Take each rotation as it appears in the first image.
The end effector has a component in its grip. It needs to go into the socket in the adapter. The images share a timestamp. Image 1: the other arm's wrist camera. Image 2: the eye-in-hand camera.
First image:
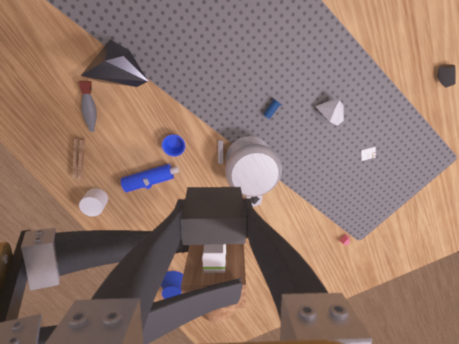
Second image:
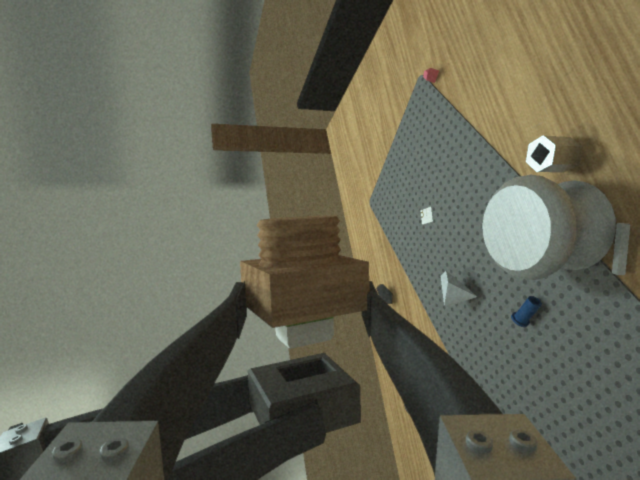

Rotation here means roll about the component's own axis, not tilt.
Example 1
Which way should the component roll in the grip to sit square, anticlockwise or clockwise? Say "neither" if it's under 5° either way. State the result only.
Anticlockwise
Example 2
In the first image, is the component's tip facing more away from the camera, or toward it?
Toward
